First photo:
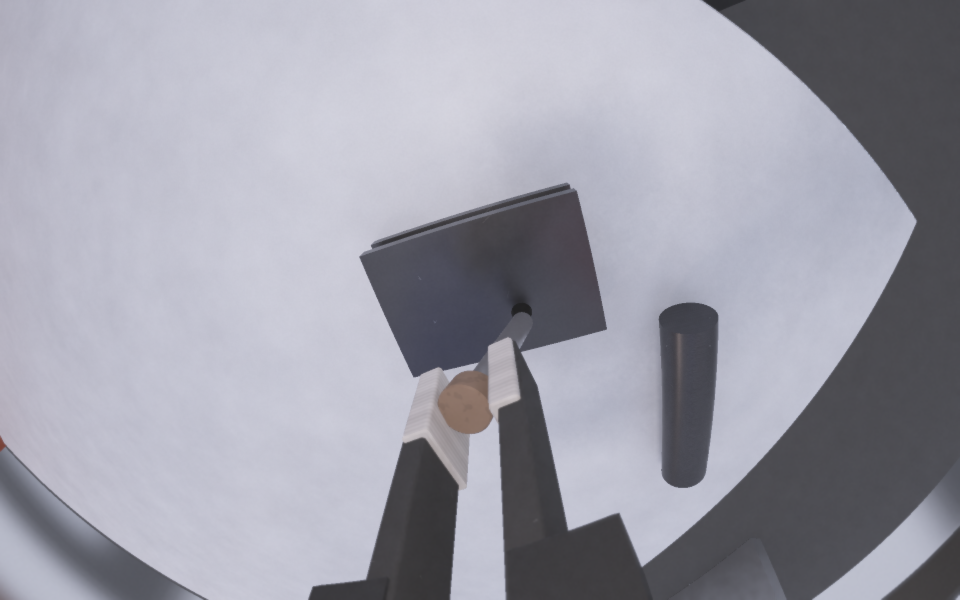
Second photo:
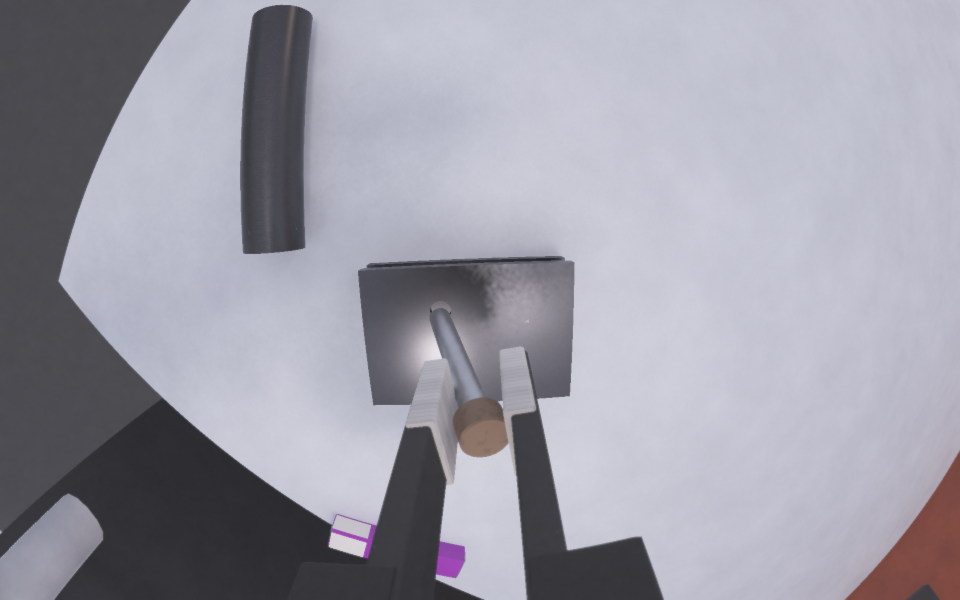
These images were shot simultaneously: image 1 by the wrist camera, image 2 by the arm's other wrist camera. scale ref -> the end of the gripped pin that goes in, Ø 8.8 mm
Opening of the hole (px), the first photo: x=521, y=312
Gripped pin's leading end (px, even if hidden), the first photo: x=522, y=321
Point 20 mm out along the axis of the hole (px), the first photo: x=524, y=334
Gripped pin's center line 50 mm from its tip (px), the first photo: x=488, y=373
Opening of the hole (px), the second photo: x=440, y=311
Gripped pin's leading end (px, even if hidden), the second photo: x=439, y=316
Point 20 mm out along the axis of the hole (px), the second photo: x=438, y=324
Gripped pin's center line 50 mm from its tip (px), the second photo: x=467, y=389
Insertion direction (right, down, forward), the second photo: [-0.05, -0.23, 0.97]
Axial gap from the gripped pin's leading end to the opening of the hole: 9.2 mm
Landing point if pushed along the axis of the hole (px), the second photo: x=440, y=311
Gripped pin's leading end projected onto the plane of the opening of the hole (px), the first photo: x=521, y=312
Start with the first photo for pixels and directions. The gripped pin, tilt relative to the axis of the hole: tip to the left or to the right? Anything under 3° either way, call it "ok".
Right
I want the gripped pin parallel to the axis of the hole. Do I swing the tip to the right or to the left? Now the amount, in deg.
Left, 14°
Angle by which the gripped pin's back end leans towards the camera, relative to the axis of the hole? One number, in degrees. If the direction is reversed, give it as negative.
10
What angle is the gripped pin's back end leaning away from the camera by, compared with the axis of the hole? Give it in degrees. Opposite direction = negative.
-10
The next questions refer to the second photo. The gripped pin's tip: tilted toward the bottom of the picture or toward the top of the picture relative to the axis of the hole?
Up
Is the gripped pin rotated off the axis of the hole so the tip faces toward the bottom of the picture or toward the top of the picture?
Up
